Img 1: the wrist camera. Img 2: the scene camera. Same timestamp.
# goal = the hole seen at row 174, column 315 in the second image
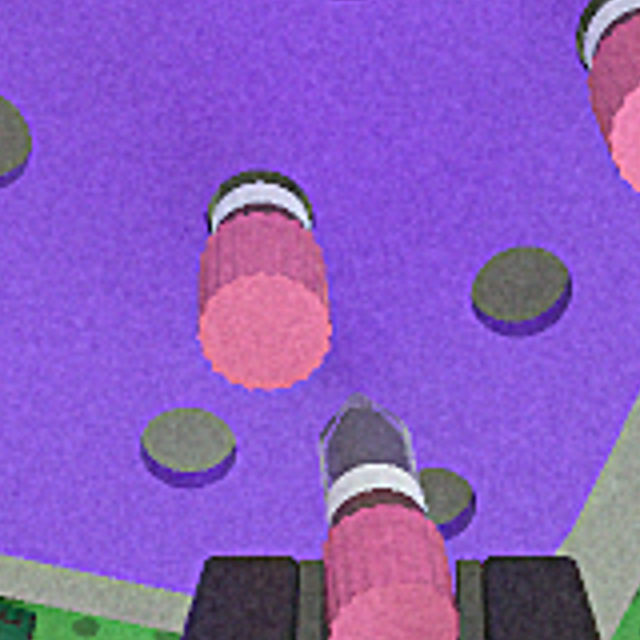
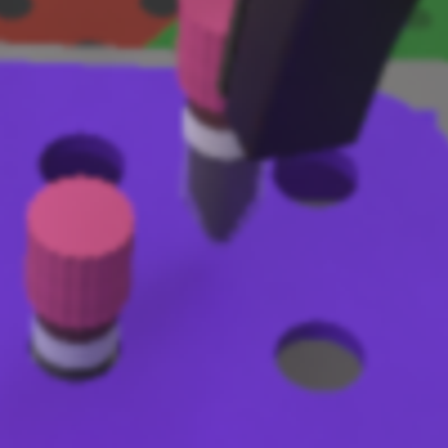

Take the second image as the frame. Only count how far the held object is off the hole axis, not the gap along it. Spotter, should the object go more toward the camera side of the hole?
No
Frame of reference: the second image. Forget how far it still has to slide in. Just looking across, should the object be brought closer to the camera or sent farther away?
farther away
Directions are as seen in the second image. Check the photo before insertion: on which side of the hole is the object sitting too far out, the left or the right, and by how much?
The left, 9 mm
